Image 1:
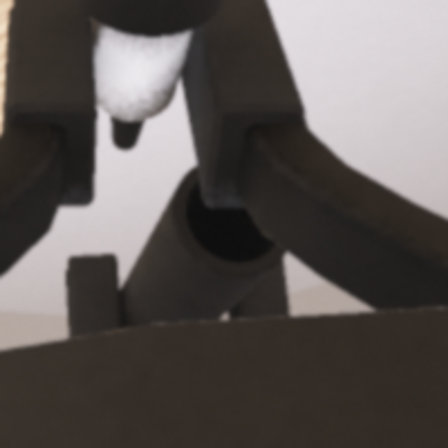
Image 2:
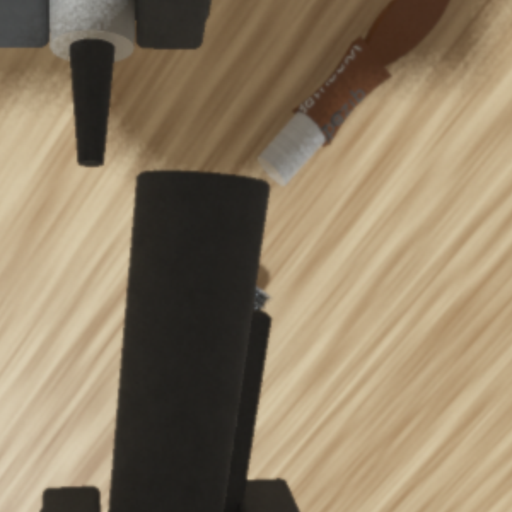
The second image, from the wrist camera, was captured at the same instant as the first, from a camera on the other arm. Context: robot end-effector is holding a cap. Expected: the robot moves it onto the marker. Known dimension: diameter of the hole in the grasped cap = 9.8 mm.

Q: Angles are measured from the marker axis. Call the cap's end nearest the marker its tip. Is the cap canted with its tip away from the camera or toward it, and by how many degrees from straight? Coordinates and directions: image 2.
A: Tip toward the camera, 8°
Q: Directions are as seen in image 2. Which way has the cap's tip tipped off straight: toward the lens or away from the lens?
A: Toward the lens, by 8°.
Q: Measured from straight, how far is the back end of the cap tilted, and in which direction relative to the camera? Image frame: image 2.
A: 8°, away from the camera
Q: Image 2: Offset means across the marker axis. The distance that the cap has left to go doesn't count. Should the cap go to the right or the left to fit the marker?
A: It should go to the left.
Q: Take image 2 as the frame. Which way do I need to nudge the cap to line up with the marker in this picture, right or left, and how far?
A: Left, 11 mm
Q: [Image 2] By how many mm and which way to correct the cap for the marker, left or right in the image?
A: 11 mm left
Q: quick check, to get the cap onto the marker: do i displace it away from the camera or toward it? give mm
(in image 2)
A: away from the camera, 7 mm
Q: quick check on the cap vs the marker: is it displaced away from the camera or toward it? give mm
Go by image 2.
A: toward the camera, 7 mm
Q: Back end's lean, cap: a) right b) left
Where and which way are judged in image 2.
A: b
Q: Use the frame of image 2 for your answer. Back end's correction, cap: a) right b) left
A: a
